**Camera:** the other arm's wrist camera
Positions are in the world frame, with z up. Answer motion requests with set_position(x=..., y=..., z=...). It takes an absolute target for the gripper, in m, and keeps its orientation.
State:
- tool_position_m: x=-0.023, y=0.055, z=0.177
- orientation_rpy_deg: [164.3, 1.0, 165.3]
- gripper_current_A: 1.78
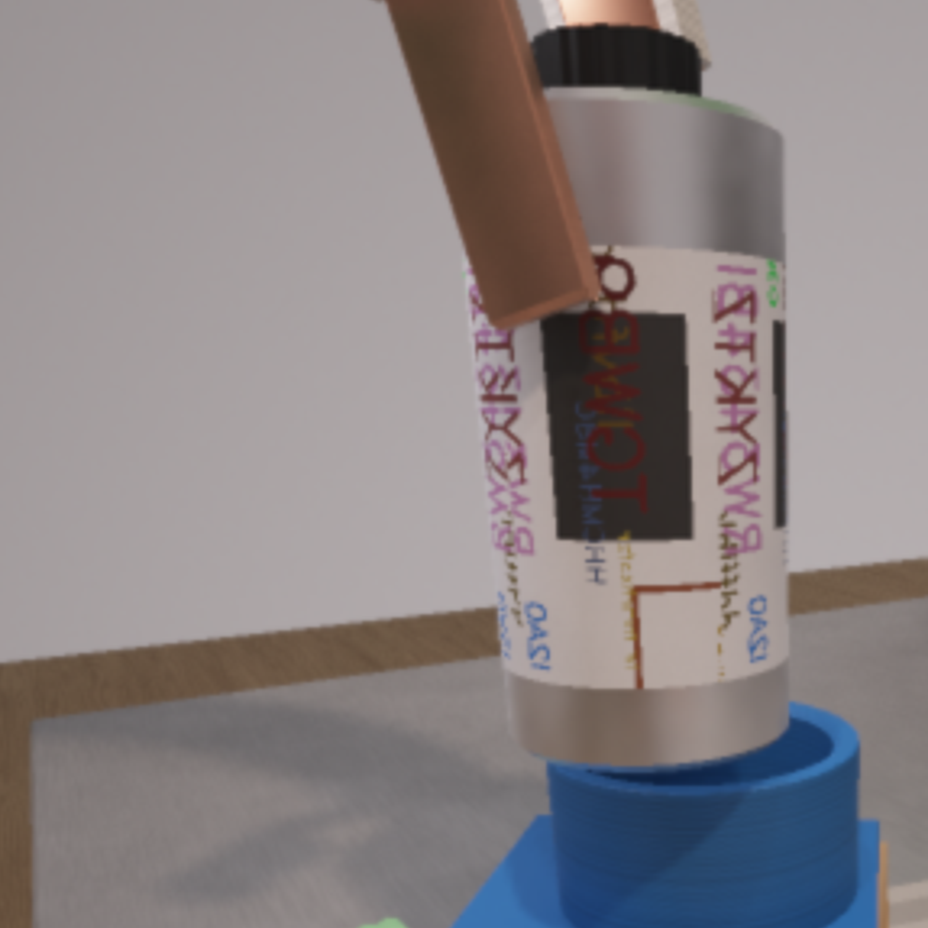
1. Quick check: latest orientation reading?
[164.3, 1.0, 165.3]

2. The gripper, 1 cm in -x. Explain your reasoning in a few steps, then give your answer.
Now at x=-0.023, y=0.055, z=0.177
Move by x=-0.010, y=0.000, z=0.000
x: -0.023 - 0.010 = -0.033
y: 0.055 + 0.000 = 0.055
z: 0.177 + 0.000 = 0.177
Final answer: set_position(x=-0.033, y=0.055, z=0.177)
